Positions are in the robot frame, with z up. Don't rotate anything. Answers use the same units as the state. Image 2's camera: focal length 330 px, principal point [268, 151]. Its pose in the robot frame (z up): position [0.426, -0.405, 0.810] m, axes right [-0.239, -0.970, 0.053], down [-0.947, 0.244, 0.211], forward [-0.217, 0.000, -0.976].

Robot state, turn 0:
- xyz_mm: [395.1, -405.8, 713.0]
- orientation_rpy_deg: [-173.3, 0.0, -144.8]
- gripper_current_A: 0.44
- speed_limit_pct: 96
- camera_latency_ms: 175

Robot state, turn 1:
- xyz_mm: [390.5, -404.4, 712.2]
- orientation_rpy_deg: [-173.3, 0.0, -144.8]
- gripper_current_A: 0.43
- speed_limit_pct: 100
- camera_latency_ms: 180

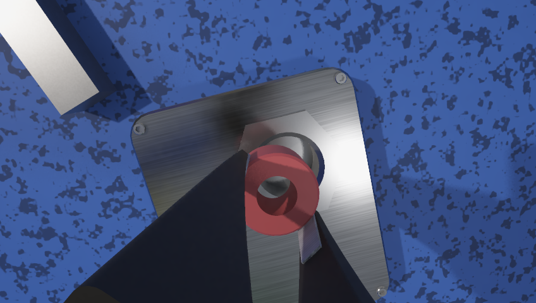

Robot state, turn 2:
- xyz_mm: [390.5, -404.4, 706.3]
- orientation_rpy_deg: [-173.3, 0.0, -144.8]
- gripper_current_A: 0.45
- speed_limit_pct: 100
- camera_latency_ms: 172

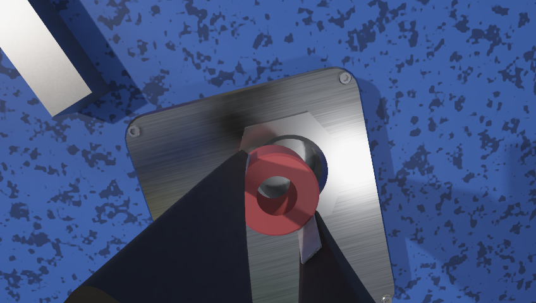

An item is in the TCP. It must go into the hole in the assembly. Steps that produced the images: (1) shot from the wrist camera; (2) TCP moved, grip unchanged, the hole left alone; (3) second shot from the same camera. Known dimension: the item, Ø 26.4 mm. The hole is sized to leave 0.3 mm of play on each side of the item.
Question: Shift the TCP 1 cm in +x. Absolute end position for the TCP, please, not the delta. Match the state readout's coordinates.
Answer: [400.5, -404.4, 706.3]

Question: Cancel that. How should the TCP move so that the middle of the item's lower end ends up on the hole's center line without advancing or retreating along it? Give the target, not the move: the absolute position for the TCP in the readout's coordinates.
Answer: [387.8, -411.6, 706.3]

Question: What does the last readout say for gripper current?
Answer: 0.45 A
